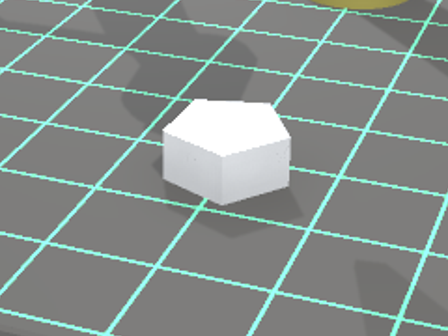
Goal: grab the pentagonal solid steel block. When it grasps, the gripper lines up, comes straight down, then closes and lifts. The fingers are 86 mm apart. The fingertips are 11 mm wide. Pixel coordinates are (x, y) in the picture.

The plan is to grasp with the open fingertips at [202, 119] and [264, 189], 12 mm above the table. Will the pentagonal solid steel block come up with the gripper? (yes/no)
yes
